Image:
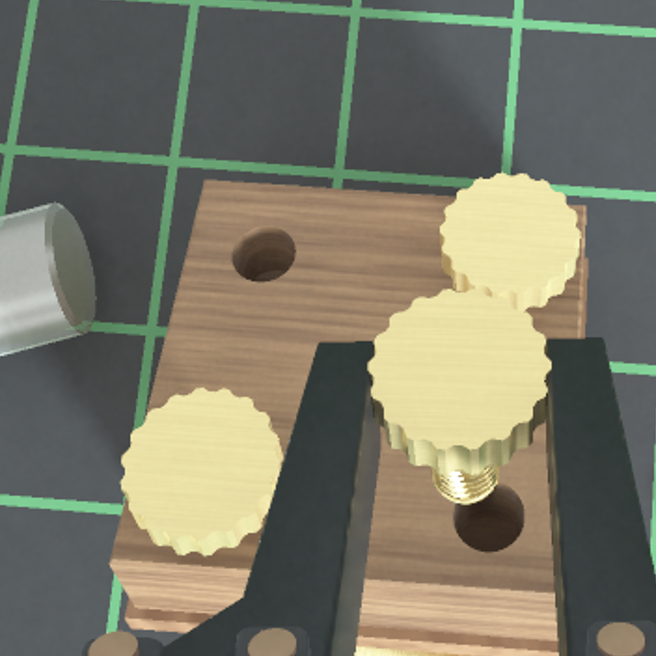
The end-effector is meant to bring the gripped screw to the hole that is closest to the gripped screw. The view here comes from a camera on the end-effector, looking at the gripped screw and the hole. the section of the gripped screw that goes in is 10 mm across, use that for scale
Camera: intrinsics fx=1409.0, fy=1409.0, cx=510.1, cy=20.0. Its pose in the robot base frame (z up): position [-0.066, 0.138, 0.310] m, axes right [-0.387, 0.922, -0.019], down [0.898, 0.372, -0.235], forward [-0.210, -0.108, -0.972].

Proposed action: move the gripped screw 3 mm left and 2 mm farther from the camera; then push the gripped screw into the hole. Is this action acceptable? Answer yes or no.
No. That move goes the wrong way. Swing the gripped screw's rear end 5.4° closer to the camera, pivoting on its tip. Shift the gripped screw 3 mm right and 2 mm farther from the camera. Then push it straight in.

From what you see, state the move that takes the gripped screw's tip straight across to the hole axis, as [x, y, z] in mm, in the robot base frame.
[-2.8, 2.5, -0.9]

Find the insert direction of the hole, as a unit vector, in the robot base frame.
[0.41, 0.14, -0.90]

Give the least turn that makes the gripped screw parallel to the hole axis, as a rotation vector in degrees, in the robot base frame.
[-3, 5, -1]

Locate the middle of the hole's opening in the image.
[489, 515]

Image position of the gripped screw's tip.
[465, 473]

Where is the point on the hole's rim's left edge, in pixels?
[453, 516]

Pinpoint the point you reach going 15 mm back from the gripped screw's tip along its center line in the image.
[462, 421]

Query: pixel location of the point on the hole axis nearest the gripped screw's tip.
[489, 461]

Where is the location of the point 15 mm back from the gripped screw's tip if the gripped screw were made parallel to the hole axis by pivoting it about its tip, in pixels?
[464, 431]

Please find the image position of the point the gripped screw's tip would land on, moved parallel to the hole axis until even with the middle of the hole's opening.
[467, 527]
